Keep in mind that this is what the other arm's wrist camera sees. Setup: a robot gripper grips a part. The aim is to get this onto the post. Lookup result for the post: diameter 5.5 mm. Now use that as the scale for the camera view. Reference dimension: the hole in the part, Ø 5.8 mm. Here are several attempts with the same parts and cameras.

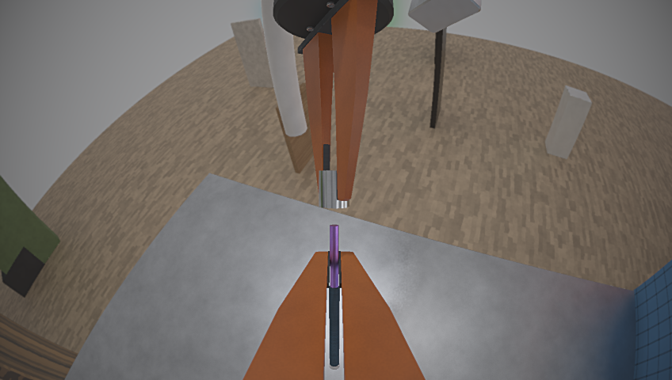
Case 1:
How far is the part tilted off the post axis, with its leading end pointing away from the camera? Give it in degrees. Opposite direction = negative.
0
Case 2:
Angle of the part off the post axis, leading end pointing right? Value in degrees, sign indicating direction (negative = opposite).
0
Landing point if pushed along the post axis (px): (334,225)

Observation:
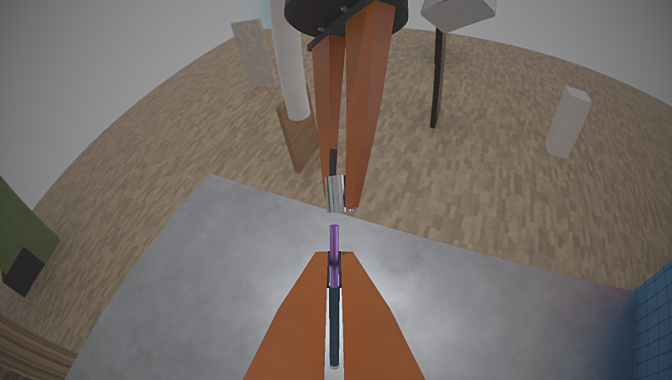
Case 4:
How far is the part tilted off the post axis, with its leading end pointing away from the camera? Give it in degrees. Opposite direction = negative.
-9
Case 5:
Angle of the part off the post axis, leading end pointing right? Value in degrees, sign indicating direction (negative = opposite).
5
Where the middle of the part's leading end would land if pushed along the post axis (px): (342,224)

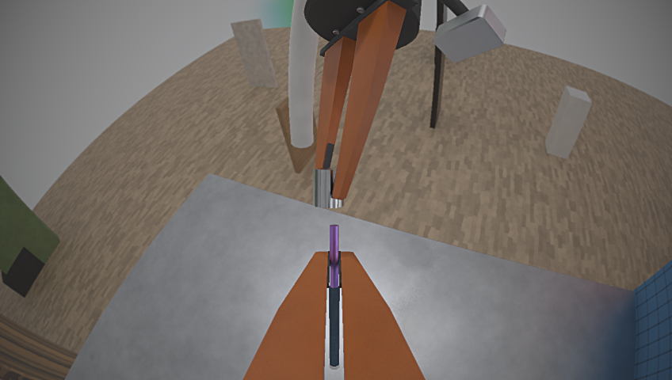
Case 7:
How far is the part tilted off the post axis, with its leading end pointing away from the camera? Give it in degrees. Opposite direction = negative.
4
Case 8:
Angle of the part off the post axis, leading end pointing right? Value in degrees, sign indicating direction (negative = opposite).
-1
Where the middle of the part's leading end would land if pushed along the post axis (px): (328,226)

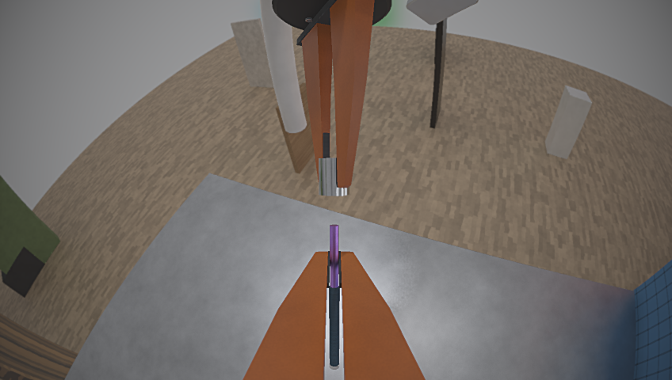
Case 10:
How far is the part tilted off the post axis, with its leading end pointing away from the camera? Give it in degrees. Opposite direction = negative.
0
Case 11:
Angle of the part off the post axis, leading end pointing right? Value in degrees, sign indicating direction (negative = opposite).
0
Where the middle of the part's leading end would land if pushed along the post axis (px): (334,225)

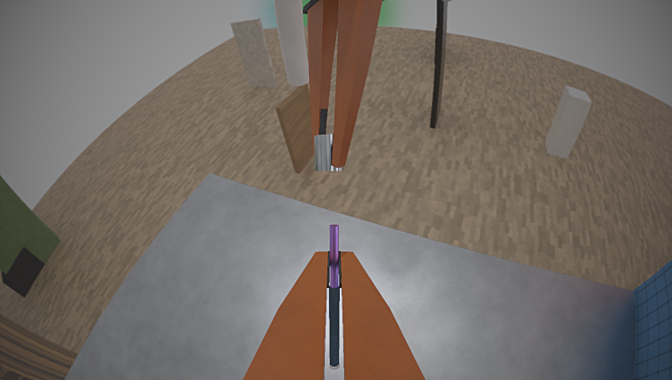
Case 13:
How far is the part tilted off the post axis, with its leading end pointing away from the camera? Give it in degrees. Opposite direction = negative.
0
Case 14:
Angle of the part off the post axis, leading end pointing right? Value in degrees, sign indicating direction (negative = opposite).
1
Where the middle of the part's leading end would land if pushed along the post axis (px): (329,223)

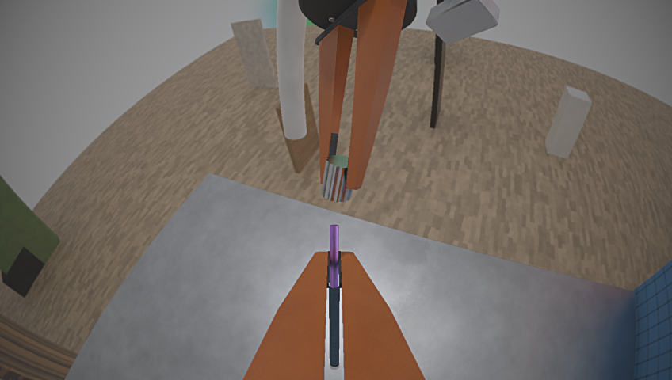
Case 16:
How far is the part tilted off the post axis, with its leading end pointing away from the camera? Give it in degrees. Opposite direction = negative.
24
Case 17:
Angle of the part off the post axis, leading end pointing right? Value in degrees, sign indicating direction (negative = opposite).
-9
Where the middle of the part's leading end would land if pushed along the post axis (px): (336,225)

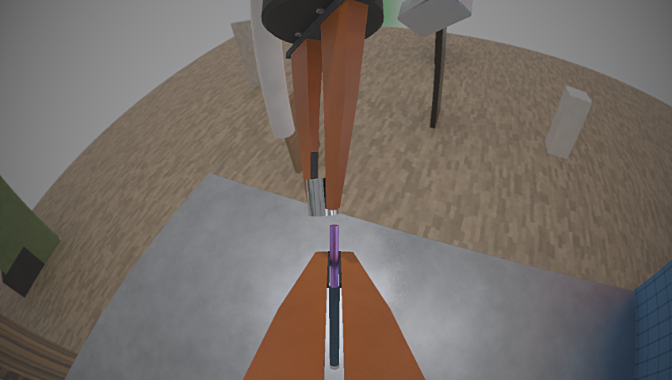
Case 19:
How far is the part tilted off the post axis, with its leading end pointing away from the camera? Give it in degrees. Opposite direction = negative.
-4
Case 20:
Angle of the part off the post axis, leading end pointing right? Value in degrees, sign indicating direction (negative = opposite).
4
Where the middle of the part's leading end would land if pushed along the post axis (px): (323,226)
